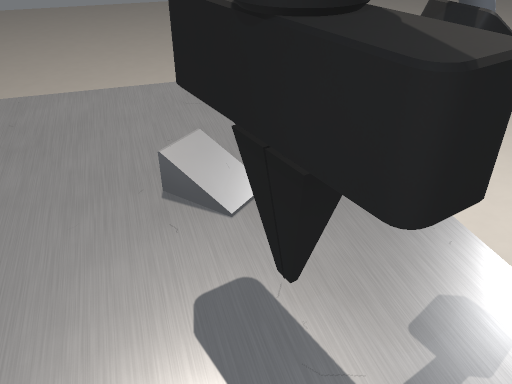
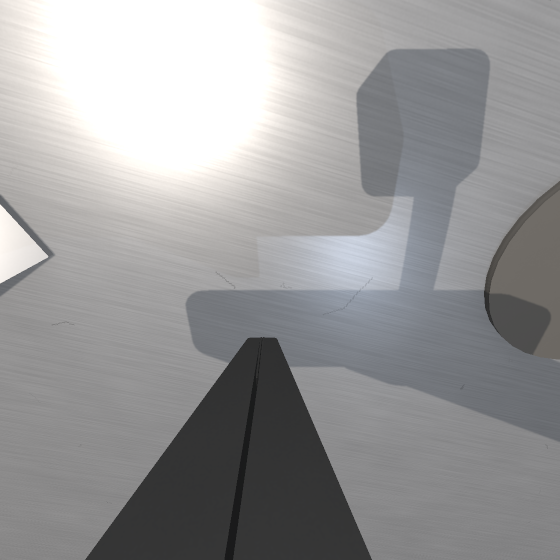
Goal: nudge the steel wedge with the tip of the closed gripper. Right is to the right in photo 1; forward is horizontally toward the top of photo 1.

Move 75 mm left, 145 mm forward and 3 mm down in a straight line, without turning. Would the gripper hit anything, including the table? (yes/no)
yes
